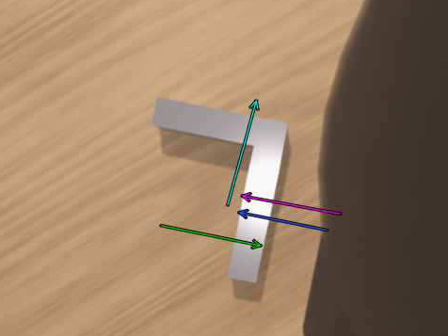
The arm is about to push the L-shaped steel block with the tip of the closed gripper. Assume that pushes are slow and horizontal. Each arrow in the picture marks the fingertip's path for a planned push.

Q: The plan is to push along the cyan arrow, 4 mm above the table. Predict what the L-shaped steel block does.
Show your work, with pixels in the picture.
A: The push goes from (227, 205) to (256, 100).
In the picture, it goes mostly up.
The center of mass is at (238, 169).
The push's line passes through the center of mass.
Pushing up, through the center of mass, slides it with almost no turn.
Answer: It slides along with almost no turn.
